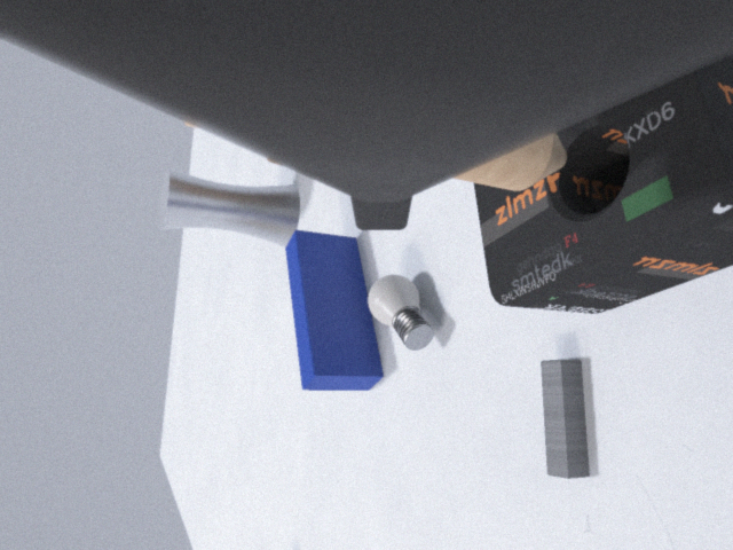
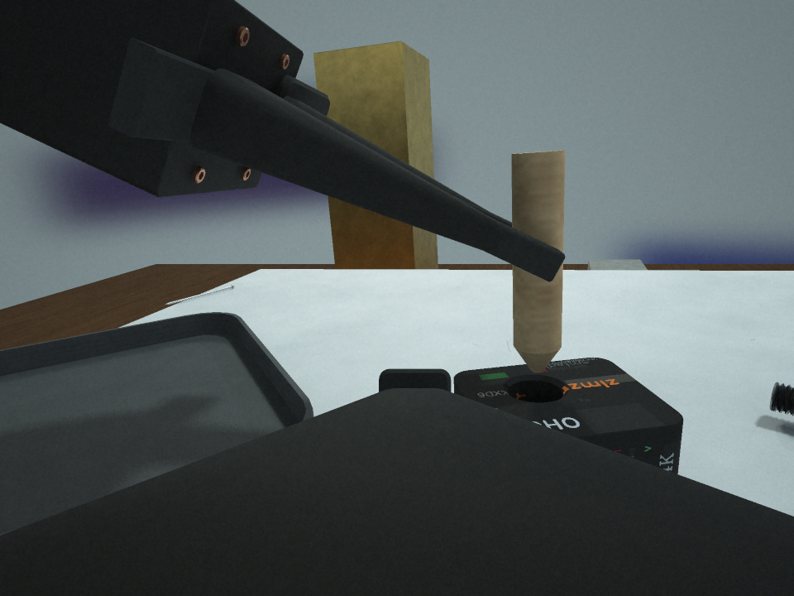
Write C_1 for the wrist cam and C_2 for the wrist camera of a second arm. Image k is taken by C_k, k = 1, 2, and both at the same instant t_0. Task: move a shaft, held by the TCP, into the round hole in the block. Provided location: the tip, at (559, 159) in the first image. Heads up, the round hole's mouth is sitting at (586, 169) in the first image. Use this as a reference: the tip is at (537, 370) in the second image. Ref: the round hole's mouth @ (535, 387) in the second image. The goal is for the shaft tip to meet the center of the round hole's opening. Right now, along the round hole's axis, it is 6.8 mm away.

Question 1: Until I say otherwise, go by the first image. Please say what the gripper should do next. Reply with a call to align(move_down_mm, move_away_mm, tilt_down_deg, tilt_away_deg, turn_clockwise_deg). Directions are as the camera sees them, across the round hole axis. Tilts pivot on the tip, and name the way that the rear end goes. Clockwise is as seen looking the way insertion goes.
align(0.7, -0.8, 0, 0, 0)
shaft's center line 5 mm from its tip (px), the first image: (540, 154)
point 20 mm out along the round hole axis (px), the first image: (509, 151)
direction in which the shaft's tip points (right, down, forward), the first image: [0.89, 0.09, 0.44]
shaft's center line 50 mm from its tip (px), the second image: (537, 224)
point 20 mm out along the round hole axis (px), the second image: (535, 333)
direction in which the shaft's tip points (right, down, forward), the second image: [0.07, 0.96, 0.27]
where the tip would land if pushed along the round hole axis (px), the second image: (536, 388)
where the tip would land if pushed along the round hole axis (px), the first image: (584, 165)
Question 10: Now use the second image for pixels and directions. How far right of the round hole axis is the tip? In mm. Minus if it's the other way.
0.5
